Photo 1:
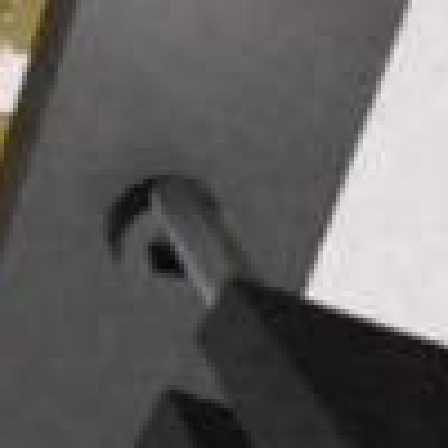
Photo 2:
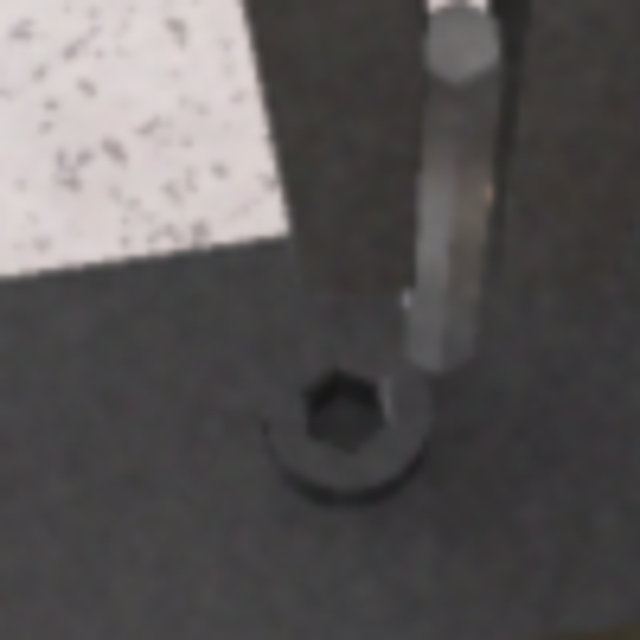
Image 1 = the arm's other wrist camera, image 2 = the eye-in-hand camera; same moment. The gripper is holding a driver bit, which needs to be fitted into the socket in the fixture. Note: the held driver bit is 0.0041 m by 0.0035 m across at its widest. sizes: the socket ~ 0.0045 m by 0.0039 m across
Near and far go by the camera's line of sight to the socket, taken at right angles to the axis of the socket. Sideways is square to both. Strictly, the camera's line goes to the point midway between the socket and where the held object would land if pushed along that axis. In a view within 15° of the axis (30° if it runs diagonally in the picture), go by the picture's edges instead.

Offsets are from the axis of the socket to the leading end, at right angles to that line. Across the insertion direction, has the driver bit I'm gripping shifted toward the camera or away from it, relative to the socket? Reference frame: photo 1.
It has shifted toward the camera.

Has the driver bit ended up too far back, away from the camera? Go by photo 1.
No

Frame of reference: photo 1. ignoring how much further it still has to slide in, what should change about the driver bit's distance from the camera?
make it farther

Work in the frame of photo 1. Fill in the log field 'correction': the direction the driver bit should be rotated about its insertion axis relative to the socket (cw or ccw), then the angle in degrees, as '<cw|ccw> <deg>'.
ccw 9
